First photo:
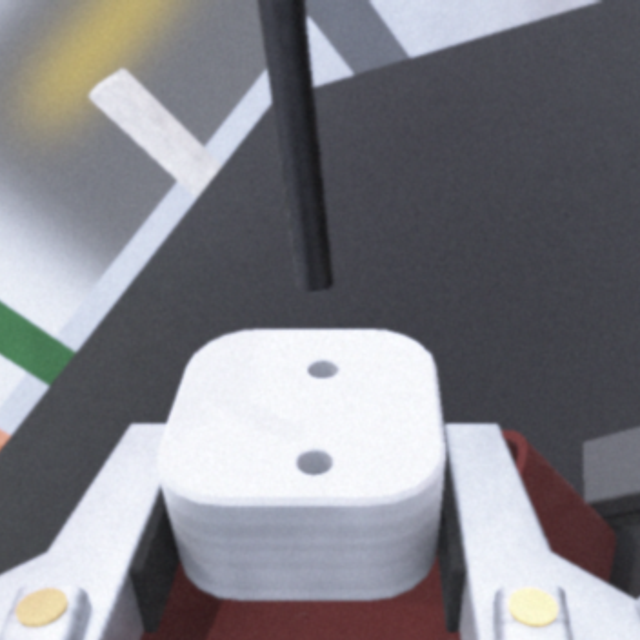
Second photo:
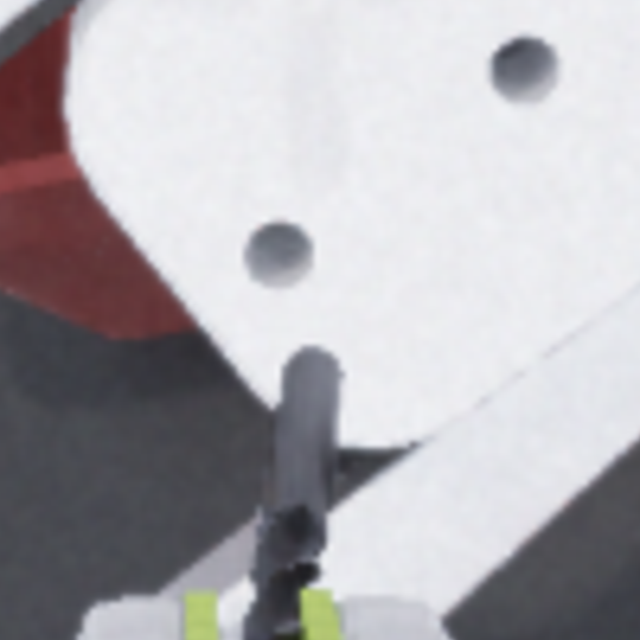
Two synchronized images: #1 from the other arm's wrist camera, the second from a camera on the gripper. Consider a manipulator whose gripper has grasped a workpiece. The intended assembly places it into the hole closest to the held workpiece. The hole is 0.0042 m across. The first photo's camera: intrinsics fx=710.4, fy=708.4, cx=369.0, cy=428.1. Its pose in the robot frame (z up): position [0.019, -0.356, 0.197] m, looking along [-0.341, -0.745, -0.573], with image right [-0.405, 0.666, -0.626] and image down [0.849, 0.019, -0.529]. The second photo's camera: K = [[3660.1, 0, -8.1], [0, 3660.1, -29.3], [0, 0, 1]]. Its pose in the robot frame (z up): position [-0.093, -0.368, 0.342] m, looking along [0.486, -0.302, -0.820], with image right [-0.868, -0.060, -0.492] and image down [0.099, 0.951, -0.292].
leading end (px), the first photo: (315, 285)
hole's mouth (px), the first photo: (315, 461)
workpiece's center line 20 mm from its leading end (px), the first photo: (286, 45)
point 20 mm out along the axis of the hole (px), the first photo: (304, 300)
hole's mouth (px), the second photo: (279, 256)
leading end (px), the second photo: (313, 373)
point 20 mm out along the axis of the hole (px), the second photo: (297, 349)
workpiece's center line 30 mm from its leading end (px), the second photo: (288, 564)
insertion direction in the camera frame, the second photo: [0.03, -0.17, 0.99]
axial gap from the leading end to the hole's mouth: 21.5 mm
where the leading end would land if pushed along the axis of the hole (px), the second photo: (291, 270)
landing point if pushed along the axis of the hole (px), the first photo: (325, 461)
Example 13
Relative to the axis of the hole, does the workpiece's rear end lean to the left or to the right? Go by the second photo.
left
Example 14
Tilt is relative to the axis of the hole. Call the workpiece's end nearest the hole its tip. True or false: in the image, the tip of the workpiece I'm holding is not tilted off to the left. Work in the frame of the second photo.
True
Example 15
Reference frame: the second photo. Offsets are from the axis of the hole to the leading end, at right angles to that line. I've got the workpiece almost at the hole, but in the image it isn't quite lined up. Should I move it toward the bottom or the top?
top
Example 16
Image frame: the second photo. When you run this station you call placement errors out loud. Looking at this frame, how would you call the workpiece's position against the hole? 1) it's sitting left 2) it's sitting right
2
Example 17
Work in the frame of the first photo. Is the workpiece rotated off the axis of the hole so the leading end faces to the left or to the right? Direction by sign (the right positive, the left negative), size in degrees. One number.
3.4
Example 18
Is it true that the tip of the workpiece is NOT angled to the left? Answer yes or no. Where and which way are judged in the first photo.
yes
